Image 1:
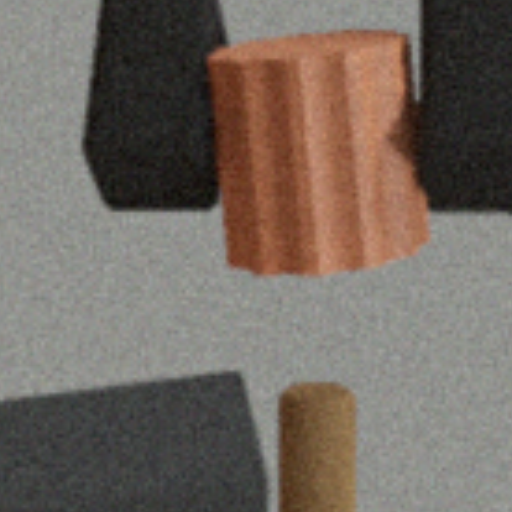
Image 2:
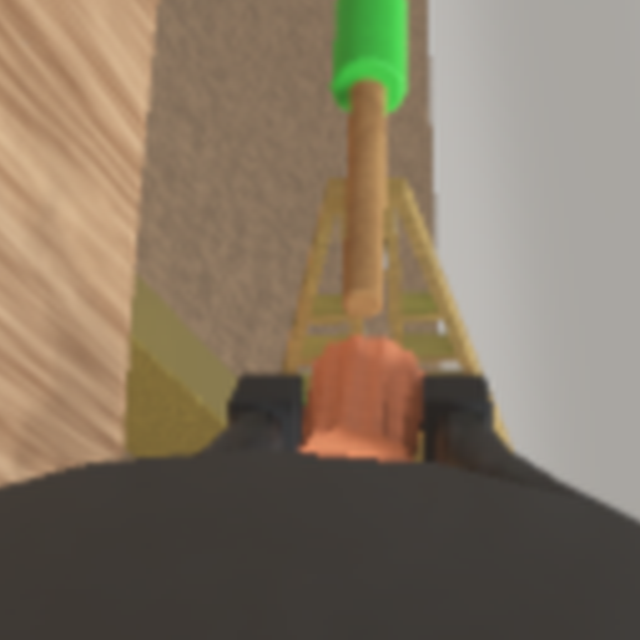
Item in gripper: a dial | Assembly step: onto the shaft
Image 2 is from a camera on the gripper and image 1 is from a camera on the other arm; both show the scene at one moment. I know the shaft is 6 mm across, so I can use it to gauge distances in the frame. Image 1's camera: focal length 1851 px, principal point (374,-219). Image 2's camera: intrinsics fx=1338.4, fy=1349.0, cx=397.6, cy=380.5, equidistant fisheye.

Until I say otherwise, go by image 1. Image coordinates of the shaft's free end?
(316,391)
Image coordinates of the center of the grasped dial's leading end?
(328,250)
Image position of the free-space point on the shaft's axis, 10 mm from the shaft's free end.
(315,261)
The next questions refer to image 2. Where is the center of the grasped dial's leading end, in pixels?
(368,373)
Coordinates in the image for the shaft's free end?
(362,306)
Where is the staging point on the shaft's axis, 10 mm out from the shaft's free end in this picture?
(360,359)
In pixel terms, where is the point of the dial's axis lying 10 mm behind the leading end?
(360,430)
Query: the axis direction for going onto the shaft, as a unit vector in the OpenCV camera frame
[0.00, -0.76, 0.64]
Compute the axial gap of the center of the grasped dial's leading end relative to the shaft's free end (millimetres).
11
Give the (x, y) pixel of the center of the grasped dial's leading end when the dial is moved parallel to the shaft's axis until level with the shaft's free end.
(369,313)
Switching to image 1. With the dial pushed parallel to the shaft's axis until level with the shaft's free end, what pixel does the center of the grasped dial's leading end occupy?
(329,397)
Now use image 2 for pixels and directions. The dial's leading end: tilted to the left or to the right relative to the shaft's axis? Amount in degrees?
5 deg right
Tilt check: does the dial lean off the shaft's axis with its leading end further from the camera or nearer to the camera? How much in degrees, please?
0 deg
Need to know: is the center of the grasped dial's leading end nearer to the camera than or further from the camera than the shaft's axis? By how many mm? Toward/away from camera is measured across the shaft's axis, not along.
1 mm further
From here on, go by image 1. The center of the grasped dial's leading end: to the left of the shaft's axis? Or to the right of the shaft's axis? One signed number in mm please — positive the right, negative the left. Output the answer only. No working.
1
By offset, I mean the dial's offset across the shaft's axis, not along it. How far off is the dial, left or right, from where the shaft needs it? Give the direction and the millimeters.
1 mm right
